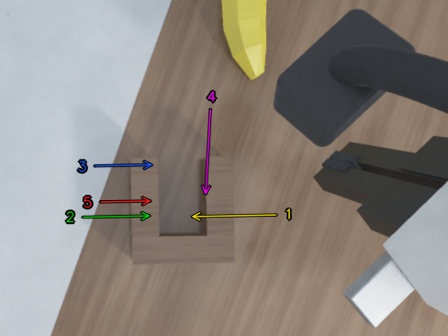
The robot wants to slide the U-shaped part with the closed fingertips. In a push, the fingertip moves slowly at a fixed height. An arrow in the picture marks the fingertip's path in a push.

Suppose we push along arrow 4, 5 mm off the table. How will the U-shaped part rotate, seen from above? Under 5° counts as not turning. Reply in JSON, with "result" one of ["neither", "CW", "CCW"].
{"result": "CW"}

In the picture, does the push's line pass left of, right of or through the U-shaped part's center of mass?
Right of it

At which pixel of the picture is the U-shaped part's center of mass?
(181, 216)

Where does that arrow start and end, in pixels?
From (210, 109) to (205, 193)
